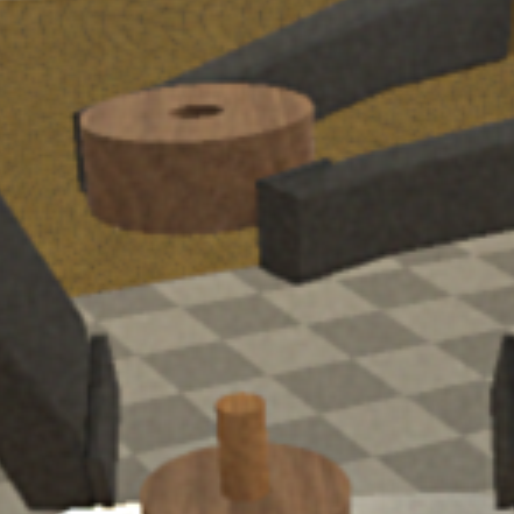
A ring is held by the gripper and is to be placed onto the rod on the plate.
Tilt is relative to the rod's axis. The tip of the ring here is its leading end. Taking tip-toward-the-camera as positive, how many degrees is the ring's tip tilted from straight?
2 degrees

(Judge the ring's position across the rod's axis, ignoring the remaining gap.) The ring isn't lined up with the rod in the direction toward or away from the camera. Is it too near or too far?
Too far

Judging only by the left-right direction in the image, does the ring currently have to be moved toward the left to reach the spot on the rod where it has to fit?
No
